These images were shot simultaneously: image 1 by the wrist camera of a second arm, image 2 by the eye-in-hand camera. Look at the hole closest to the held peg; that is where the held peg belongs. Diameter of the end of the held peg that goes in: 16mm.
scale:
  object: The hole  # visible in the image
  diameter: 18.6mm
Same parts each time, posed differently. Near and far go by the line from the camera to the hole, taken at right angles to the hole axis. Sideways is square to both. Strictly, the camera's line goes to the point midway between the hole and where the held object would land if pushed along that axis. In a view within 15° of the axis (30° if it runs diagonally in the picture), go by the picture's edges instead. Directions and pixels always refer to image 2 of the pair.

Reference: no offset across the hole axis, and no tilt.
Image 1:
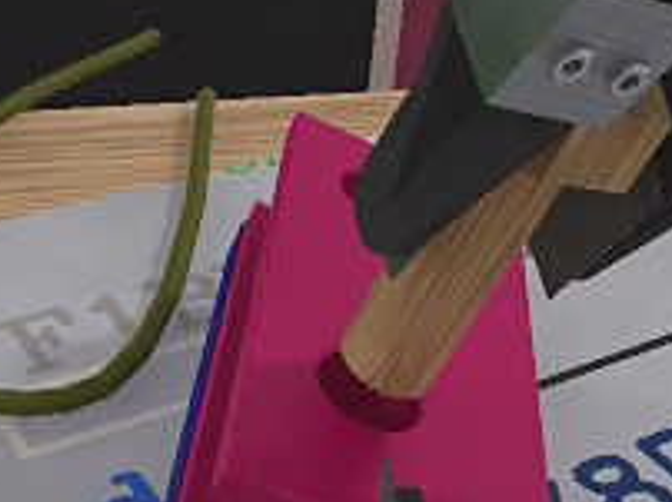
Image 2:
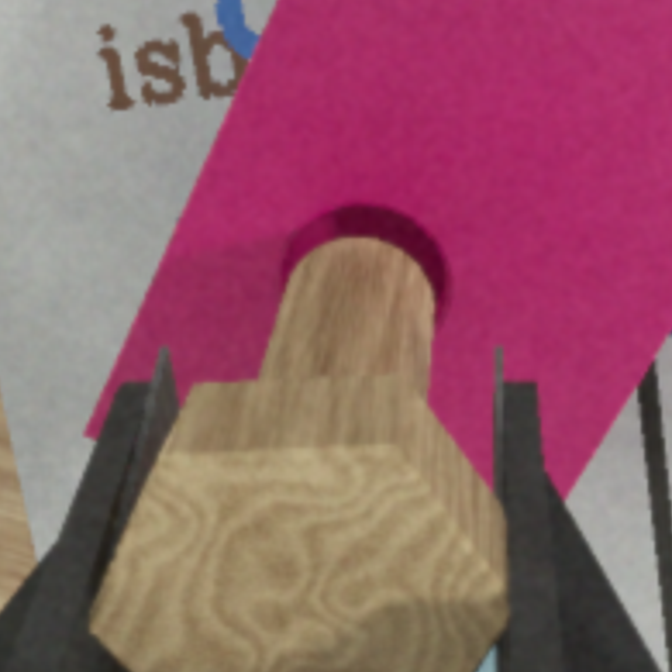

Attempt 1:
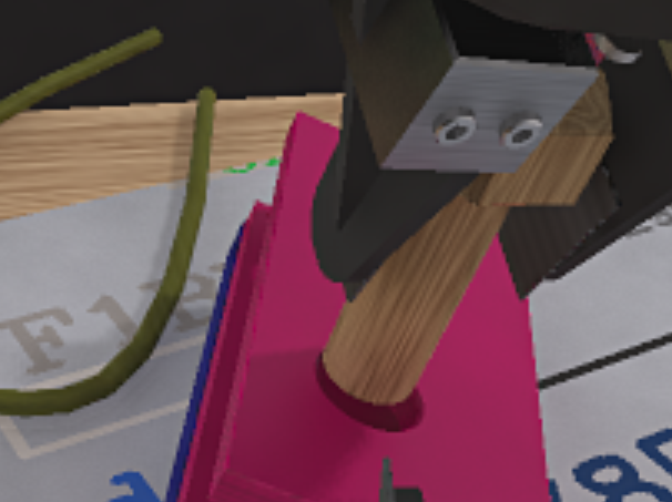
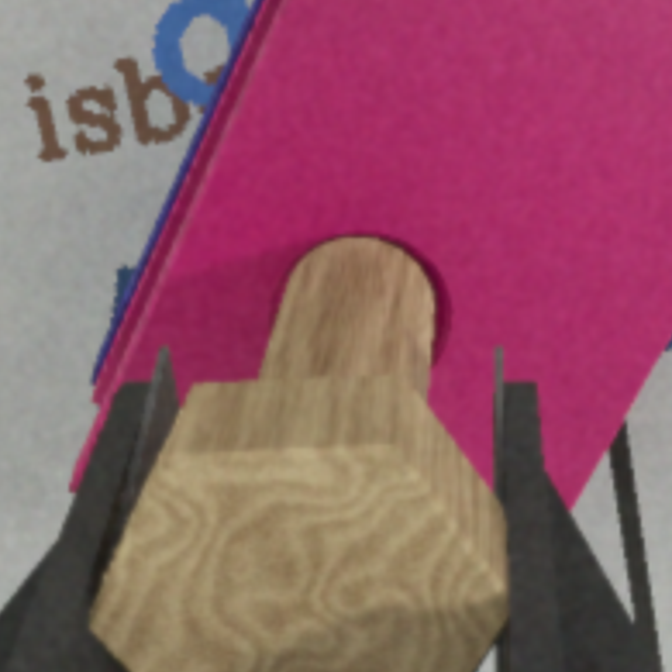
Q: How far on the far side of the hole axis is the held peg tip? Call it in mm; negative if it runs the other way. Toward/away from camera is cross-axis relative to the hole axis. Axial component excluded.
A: -2
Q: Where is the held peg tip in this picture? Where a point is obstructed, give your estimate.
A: [359, 304]
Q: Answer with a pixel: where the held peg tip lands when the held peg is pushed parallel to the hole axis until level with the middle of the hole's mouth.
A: [358, 299]

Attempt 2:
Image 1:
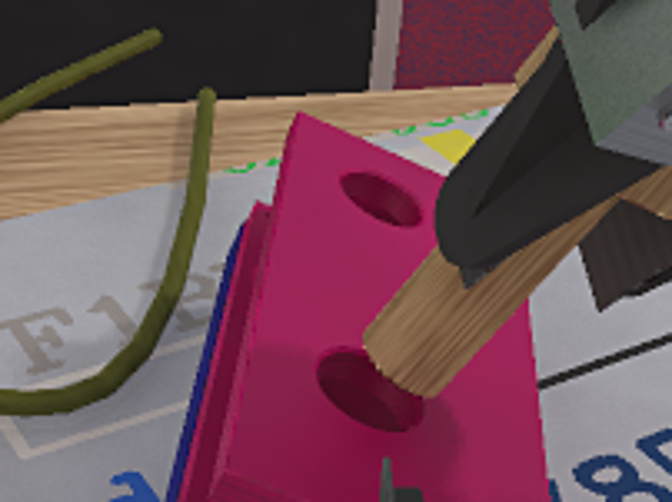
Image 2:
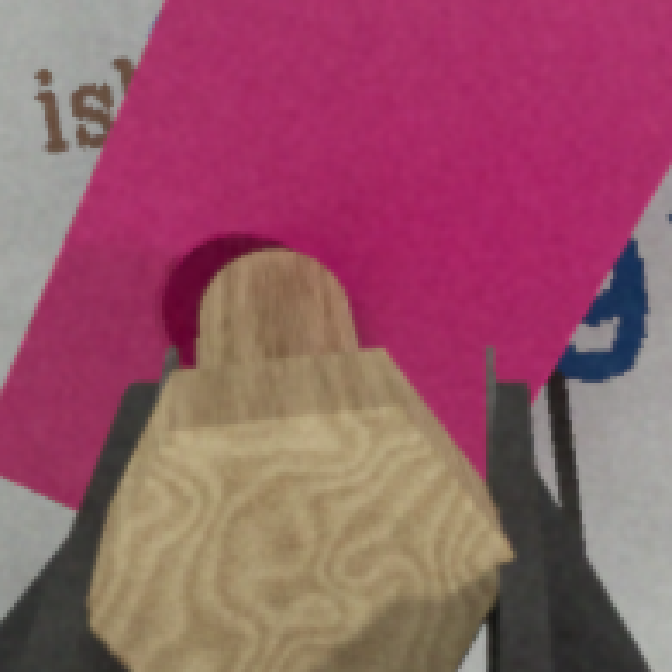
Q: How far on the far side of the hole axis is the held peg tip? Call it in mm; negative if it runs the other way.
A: -3
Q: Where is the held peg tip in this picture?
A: [275, 318]
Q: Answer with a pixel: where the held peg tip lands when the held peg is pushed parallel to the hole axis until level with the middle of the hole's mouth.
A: [281, 305]

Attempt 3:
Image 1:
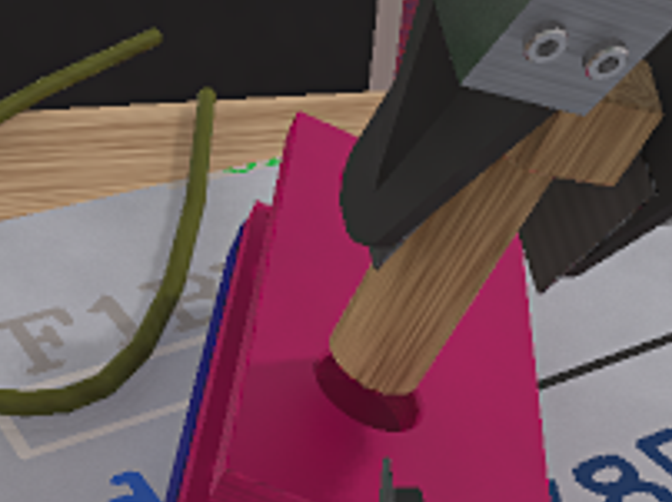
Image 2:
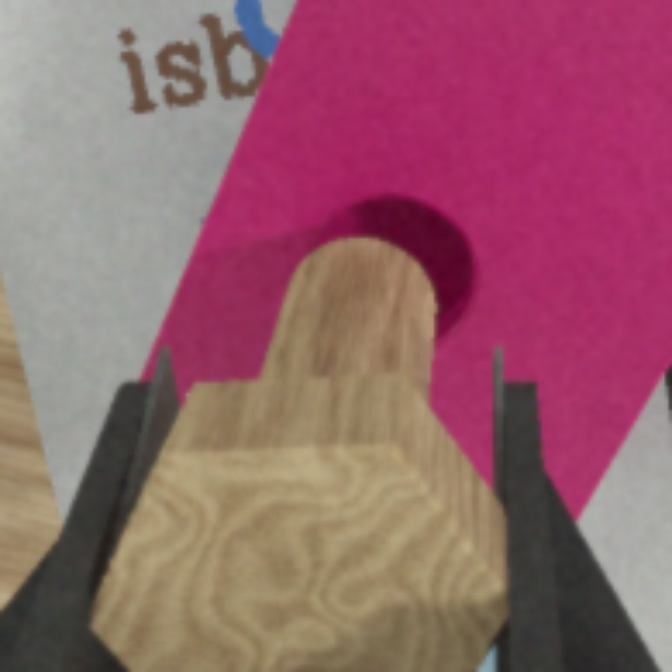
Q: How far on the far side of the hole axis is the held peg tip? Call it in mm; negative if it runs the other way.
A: 1
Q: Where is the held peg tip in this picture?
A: [361, 304]
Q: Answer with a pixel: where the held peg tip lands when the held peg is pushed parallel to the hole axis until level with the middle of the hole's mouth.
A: [365, 283]
